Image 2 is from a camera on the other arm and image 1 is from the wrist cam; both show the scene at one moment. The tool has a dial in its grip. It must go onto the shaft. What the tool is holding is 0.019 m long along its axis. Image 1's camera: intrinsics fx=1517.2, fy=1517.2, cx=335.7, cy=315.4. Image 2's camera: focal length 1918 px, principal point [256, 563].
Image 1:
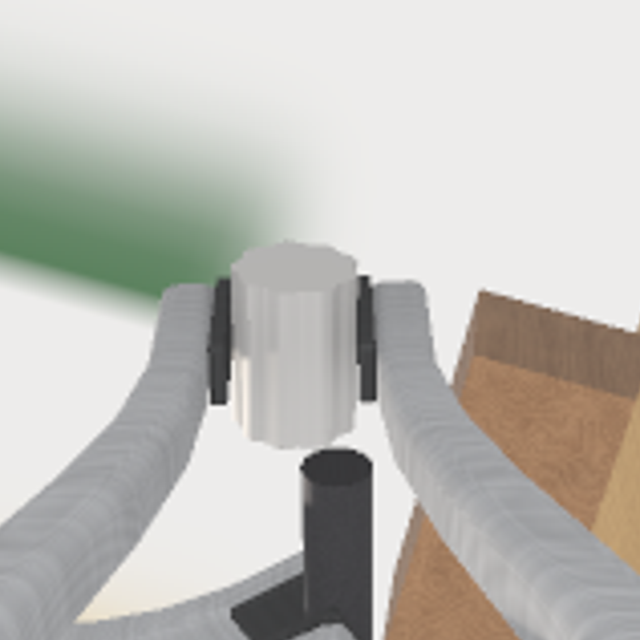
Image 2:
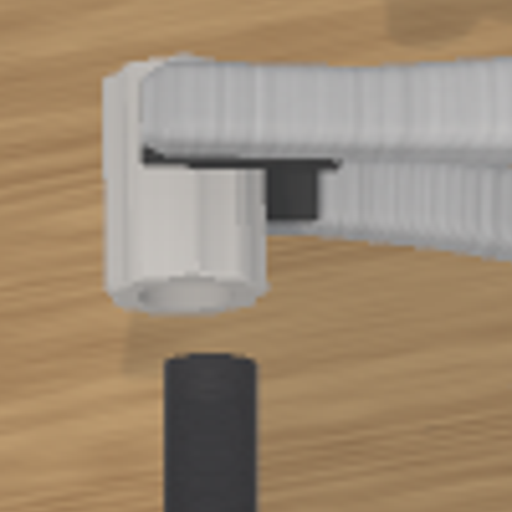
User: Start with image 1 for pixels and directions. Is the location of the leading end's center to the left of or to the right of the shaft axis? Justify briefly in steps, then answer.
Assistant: Leading end at [295, 419], shaft at [336, 466]
Gap along the axis ≈ 4.9 mm
Pushed straight on, it lands at [296, 456]
Its miss has a component of 40.4 px to the left
Scale that way ≈ 8.74 px/mm
Offset = 40.4 / 8.74 = 4.6 mm
So: Left
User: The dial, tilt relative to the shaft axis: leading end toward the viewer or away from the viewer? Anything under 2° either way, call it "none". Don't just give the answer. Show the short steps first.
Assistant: If it were straight, the dial would be seen about 59° from end-on
It's seen about 60° from end-on
Its back end leans 60 - 59 = 1° away from the viewer, so its leading end points toward the viewer
So: none
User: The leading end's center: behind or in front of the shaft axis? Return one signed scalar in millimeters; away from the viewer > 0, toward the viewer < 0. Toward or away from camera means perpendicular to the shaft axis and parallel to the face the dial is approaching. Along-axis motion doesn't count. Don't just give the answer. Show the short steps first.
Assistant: Image 1: leading end at [295, 419], shaft at [336, 466]
Image 2: leading end at [187, 296], shaft at [210, 363]
Let g be the gap along the axis, d the offset away from image 1's camera, and s the offset to the right in image 1
s ≈ -4.6 mm
In image 1 it looks 5.4 mm out along the axis: 0.84 g + 0.55 d + 0.01 s = 5.4
In image 2 it looks -2.1 mm across the axis (right is positive): -1.0 d - 0.08 s = -2.1
Solving: g = 4.9 mm, d = 2.5 mm
So: +2.5
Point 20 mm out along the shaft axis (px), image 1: [334, 310]
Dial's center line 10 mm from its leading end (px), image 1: [295, 341]
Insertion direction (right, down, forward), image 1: [0.01, 0.89, 0.46]
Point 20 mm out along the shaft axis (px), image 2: [211, 144]
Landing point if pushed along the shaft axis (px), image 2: [186, 351]
